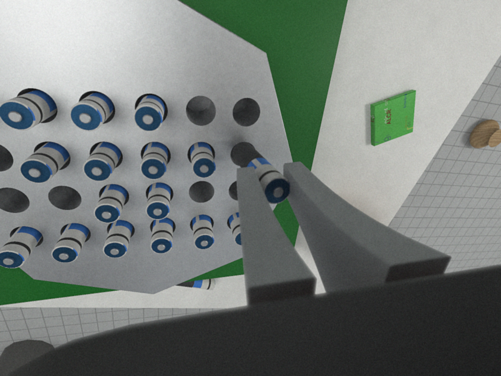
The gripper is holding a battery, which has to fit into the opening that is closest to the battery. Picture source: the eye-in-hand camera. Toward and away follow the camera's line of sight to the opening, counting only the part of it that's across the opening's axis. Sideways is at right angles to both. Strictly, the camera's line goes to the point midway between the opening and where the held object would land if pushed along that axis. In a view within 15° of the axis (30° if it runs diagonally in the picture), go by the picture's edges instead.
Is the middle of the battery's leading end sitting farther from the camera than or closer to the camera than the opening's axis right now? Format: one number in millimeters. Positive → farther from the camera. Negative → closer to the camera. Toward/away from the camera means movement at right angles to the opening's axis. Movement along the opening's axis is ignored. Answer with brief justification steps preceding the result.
Tip at (242, 152), opening at (243, 154)
Gap along the axis ≈ 5.4 mm
Pushed straight in, it lands at (240, 148)
Its miss has a component of 6.8 px closer to the camera
Scale that way ≈ 1.8 px/mm
Offset = 6.8 / 1.8 = 3.8 mm
Answer: -3.8
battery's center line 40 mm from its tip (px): (273, 186)
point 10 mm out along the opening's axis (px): (247, 162)
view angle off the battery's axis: 24°
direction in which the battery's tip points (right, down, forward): [-0.30, -0.42, 0.86]
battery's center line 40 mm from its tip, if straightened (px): (265, 193)
